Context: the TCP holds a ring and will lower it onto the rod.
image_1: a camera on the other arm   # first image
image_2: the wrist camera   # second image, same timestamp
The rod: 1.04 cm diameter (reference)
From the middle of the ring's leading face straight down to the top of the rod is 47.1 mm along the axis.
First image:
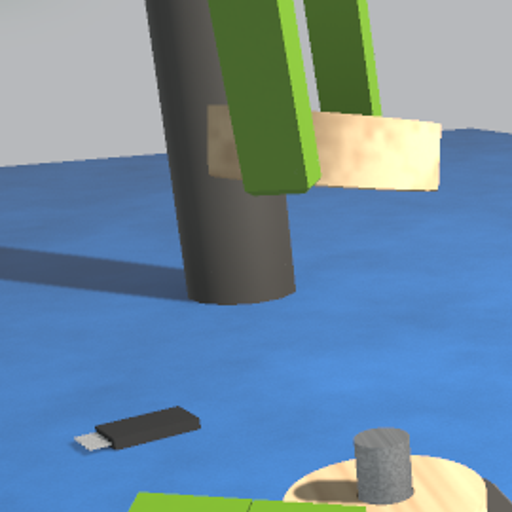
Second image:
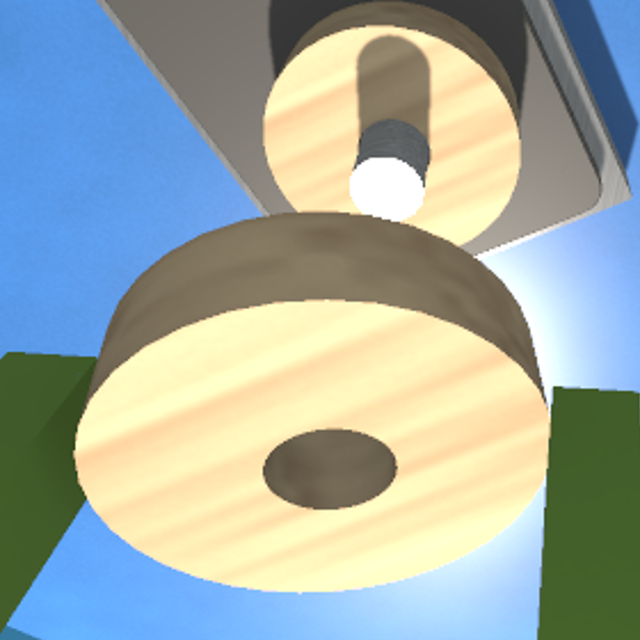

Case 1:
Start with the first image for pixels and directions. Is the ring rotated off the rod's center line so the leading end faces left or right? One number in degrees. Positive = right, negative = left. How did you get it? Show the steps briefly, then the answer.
Leading end at [326, 183]
10 mm back along its center line: [326, 122]
If it were straight, that would be at [320, 122]
The difference has a component of 6.1 px right
At about 6.02 px/mm, that's 6.1 / 6.02 = 1.0 mm
Its tail end leans asin(1.0 / 10) = 6° that way, so its leading end points left
So: -6

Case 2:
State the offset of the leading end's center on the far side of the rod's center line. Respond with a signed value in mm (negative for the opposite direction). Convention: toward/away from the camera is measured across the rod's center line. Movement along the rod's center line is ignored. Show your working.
The first image: leading end at [326, 183], rod at [381, 437]
The second image: leading end at [332, 377], rod at [386, 190]
Let g be the gap along the axis, d the offset away from the first image's camera, and s the offset to the right in the first image
s ≈ -6.1 mm
In the first image it looks 44.5 mm out along the axis: 0.93 g + 0.36 d + 0.01 s = 44.5
In the second image it looks -1.4 mm across the axis (right is positive): 0.88 d + 0.48 s = -1.4
Solving: g = 47.2 mm, d = 1.7 mm
So: 1.7

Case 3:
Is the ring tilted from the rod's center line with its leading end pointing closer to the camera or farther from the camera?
closer
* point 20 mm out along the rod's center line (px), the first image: [373, 335]
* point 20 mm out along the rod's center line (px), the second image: [370, 270]
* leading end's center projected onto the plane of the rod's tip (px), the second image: [384, 149]
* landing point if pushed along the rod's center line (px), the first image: [348, 436]

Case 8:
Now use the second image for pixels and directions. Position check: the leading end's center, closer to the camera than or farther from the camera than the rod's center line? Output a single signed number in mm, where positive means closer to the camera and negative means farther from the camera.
6.2

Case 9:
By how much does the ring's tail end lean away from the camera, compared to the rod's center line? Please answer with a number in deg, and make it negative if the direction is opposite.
2
